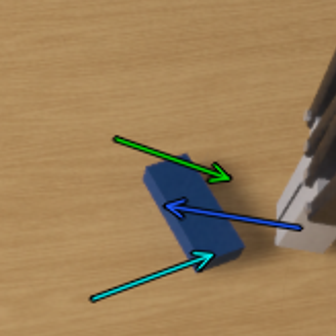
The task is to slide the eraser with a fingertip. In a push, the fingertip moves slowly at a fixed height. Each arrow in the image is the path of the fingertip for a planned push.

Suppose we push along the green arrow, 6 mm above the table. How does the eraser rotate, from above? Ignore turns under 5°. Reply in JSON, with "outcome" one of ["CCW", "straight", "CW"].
{"outcome": "CW"}
